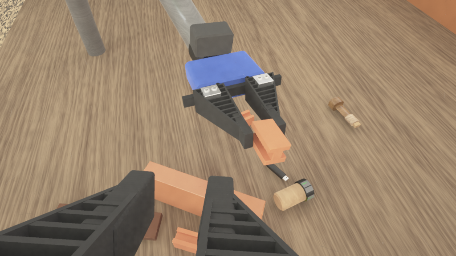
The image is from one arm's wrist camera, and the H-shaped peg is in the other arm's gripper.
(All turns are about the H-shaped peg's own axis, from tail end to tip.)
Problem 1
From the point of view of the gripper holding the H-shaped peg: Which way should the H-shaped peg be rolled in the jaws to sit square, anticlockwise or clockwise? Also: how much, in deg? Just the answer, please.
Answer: clockwise, 9 degrees
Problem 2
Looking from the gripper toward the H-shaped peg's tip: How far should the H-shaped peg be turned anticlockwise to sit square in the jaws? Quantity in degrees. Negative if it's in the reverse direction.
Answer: -9
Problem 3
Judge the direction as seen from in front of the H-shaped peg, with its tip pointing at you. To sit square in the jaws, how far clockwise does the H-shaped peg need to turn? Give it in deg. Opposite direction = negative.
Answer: -9
